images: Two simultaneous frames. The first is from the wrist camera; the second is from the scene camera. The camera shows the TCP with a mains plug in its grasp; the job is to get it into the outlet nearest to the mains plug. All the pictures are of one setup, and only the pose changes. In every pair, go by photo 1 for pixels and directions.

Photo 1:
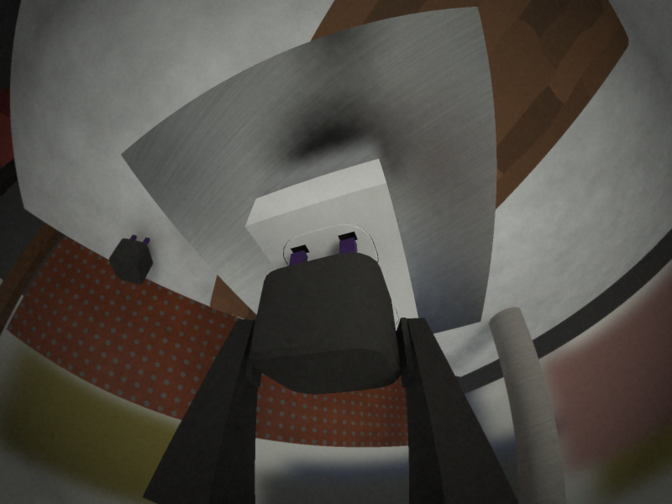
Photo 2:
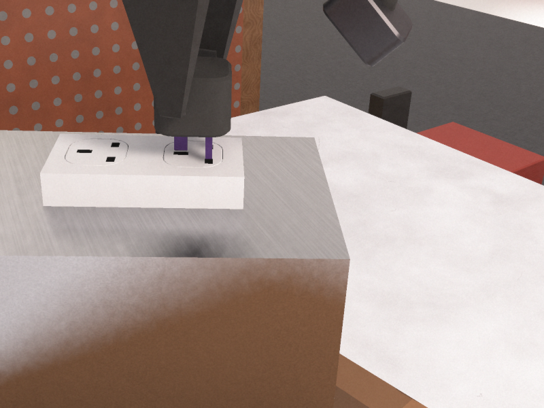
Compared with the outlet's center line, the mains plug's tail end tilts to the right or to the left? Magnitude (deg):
0.1° left

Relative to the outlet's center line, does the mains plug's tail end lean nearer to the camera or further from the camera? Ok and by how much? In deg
0.2° further
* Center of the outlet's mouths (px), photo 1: (331,258)

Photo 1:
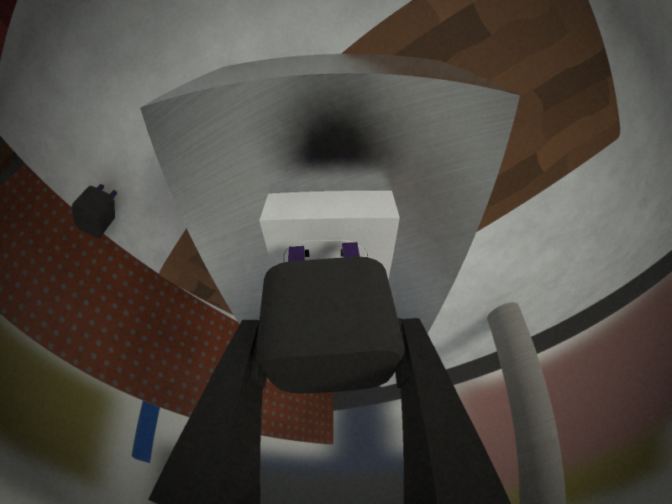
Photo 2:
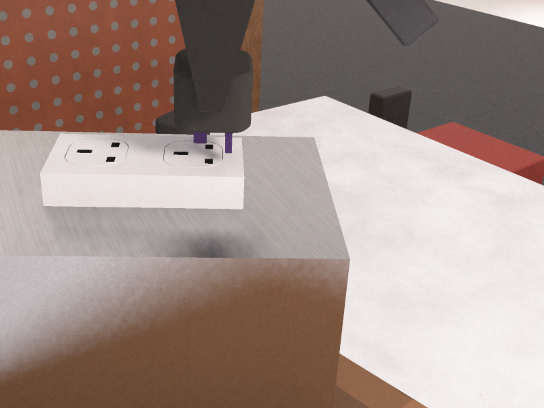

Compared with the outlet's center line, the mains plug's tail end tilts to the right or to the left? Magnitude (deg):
4.3° right

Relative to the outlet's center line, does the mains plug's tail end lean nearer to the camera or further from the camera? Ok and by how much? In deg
0.4° nearer
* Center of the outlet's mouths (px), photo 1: (326,266)

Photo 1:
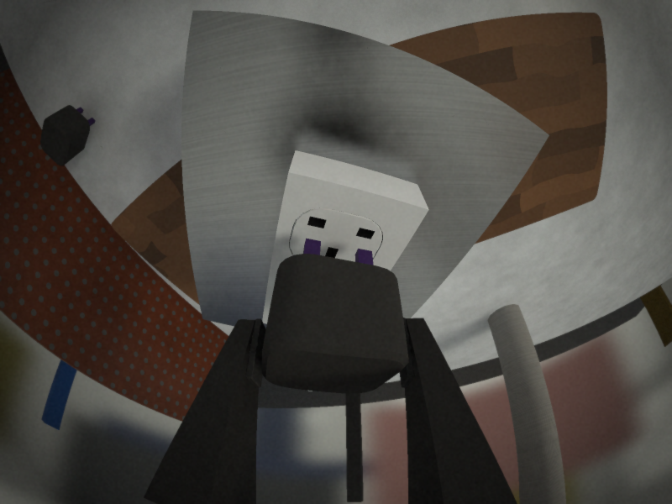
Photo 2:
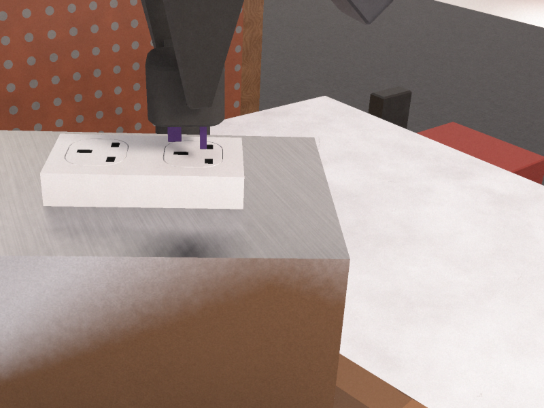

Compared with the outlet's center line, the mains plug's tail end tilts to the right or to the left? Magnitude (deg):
1.0° left

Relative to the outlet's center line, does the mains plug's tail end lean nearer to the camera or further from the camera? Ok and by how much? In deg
1.0° further
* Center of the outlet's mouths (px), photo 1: (335,243)

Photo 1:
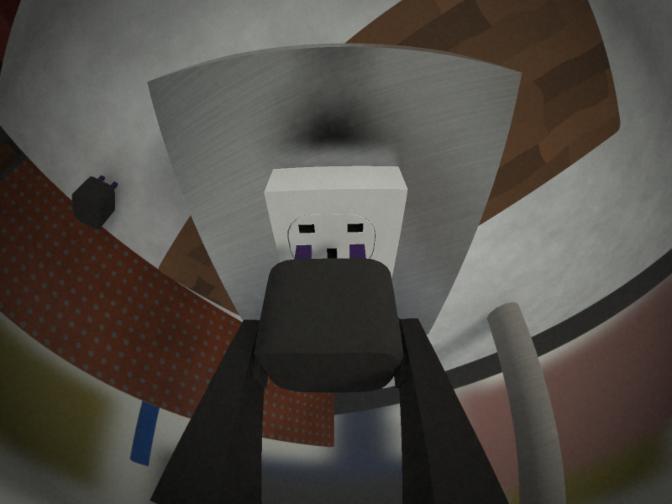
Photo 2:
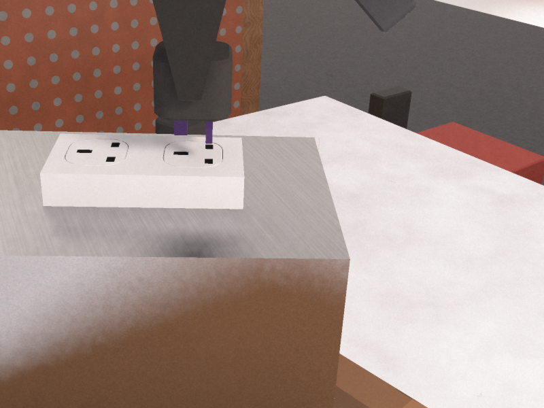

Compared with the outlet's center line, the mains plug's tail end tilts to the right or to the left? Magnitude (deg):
0.0°

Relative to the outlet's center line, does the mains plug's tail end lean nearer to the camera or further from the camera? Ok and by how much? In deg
0.0°
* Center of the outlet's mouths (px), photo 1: (331,243)
